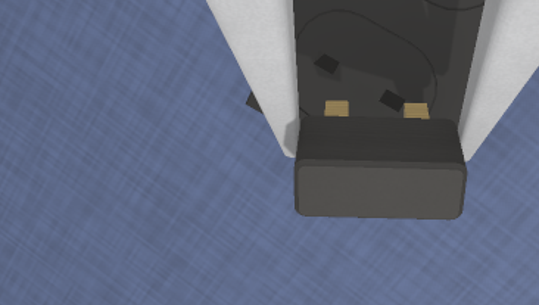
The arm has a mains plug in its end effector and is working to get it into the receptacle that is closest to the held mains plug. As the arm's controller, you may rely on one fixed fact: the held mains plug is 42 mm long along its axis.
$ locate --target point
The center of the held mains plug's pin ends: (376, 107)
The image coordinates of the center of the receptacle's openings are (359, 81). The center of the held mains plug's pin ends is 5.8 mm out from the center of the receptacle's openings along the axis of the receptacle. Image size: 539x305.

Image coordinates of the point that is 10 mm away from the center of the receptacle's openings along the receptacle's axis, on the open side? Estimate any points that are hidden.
(350, 91)
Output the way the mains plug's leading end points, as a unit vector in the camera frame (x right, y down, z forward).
[0.00, -0.48, 0.88]
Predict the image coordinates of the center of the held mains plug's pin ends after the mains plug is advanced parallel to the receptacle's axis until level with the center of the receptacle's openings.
(380, 101)
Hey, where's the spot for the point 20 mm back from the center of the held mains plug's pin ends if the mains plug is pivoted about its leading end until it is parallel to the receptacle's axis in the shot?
(359, 131)
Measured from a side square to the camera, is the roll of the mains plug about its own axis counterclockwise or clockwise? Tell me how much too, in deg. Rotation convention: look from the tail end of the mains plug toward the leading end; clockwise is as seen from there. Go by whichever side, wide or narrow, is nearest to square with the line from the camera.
5° clockwise
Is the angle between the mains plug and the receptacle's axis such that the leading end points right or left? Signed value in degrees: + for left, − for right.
+14
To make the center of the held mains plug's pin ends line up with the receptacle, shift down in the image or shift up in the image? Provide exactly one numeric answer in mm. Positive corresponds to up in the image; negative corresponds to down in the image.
+5
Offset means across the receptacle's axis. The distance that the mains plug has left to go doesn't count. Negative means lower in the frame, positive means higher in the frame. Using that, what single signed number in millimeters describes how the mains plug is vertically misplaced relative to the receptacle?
-5 mm
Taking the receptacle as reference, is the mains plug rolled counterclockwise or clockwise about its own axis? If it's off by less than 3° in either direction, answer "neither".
counterclockwise
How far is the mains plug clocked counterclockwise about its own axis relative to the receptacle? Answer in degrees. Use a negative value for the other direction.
+24
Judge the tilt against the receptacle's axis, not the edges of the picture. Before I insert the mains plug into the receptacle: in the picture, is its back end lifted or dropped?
Dropped
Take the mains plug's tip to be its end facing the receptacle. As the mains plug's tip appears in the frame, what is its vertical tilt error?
Tip tilted up
